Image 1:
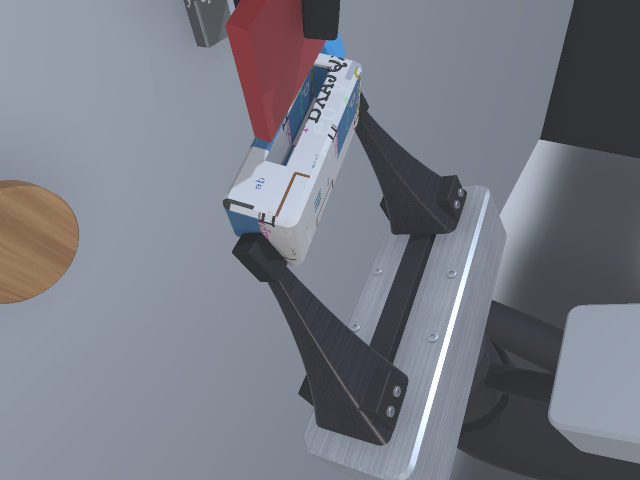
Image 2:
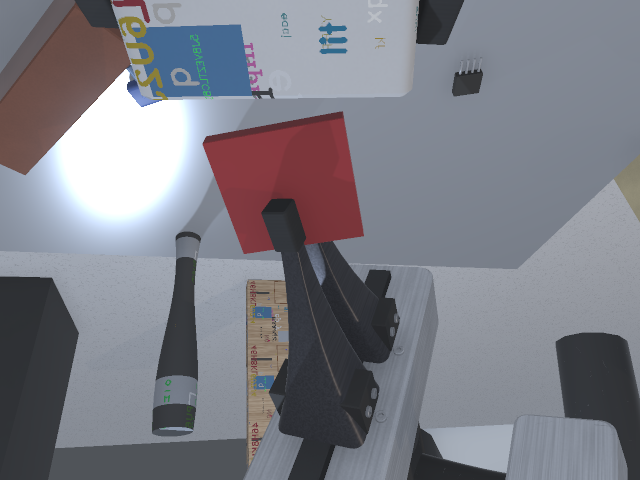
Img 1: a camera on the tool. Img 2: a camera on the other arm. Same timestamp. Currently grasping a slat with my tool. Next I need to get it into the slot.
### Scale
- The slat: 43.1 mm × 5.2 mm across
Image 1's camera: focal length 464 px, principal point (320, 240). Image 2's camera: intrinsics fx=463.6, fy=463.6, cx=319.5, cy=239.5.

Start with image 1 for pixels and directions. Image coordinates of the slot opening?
(299, 109)
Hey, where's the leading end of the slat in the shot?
(294, 82)
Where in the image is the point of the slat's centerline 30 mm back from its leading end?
(287, 4)
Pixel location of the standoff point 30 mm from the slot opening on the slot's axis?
(293, 33)
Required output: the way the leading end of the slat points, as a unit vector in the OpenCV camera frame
[0.00, 0.31, 0.95]
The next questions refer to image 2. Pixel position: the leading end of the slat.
(272, 127)
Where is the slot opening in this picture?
(256, 79)
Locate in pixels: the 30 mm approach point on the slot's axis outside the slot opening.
(270, 170)
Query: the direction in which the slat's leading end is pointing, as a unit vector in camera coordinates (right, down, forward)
[-0.19, -0.79, -0.59]
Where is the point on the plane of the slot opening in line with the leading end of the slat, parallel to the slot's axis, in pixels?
(265, 79)
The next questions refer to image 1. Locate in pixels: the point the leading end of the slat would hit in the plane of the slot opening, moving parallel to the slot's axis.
(297, 115)
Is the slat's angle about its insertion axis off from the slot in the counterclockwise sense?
No.
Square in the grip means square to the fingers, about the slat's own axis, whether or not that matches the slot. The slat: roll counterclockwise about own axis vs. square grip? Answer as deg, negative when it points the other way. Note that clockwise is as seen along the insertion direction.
-19
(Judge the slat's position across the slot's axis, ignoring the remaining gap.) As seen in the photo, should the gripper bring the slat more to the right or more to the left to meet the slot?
It should bring it more to the right.
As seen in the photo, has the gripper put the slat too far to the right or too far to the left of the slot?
It has put it too far to the left.
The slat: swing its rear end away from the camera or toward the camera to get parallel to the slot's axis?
away
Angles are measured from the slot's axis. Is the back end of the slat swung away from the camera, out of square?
No
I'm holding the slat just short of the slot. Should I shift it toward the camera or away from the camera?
I should shift it away from the camera.
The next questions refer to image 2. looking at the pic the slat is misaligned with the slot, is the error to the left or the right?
to the right
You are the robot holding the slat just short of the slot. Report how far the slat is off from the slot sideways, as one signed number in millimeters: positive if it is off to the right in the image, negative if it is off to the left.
+2.5 mm
